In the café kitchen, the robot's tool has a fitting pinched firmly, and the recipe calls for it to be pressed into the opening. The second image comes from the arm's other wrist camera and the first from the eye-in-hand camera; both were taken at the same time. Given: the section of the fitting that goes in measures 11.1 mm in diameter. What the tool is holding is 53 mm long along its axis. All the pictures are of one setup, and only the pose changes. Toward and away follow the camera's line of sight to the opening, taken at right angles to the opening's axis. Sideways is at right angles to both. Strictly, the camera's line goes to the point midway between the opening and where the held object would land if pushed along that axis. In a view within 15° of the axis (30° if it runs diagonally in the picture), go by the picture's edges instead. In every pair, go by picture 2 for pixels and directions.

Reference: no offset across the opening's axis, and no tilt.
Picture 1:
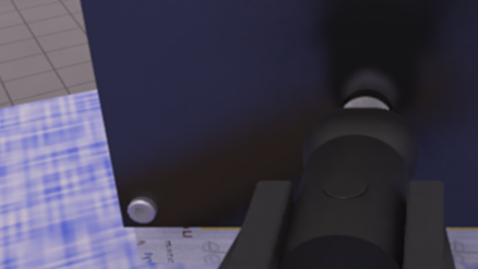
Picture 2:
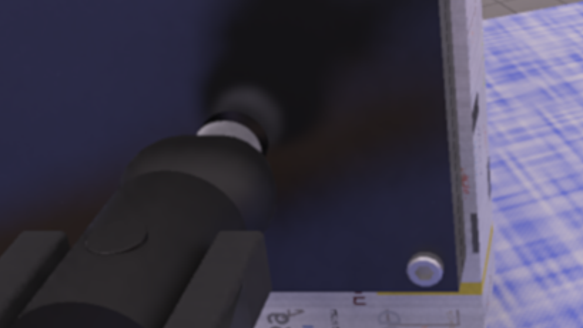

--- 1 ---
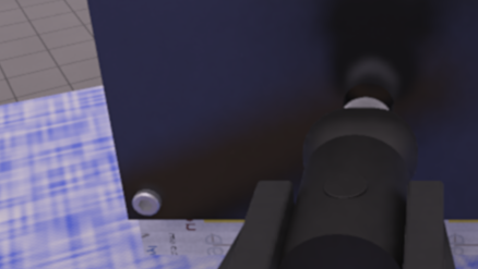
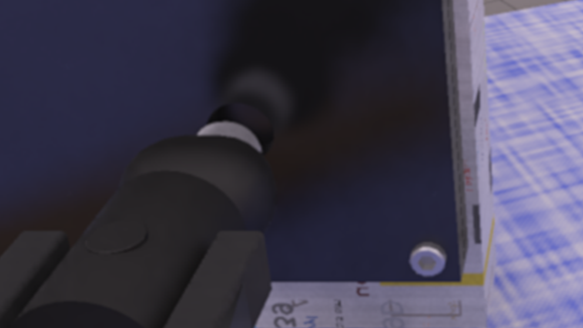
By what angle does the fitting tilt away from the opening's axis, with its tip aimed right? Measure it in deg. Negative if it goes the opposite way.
0

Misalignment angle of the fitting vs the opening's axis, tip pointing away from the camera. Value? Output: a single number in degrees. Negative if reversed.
0
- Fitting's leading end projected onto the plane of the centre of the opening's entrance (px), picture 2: (240, 132)
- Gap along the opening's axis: 5.3 mm

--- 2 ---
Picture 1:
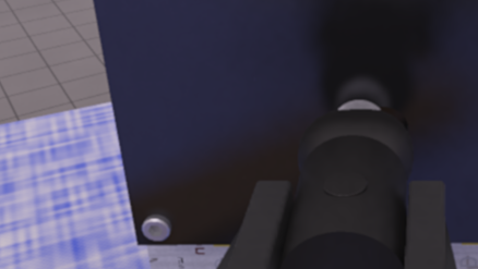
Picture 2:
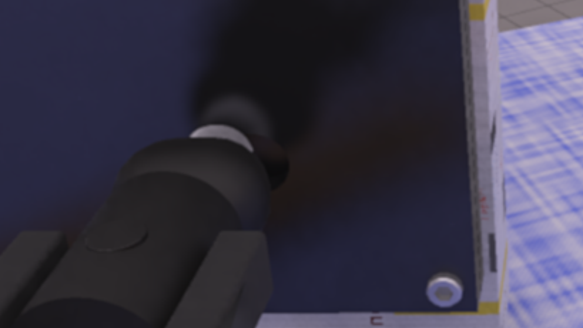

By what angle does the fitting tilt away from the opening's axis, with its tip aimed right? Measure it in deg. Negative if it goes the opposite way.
-1

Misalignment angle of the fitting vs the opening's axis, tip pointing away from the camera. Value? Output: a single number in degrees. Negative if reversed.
2
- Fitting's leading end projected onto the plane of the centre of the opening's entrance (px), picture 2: (224, 148)
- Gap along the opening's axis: 1.2 mm

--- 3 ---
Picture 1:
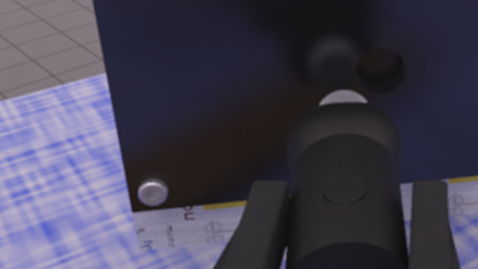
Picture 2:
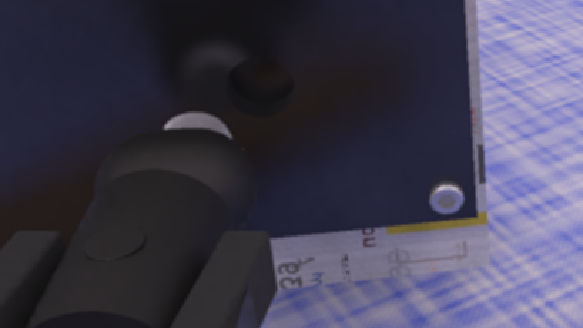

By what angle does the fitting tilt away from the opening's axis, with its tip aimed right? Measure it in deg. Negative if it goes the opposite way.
3

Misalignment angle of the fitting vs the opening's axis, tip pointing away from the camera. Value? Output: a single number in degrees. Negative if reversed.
-4
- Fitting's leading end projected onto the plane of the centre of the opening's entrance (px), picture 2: (207, 111)
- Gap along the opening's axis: 9.3 mm
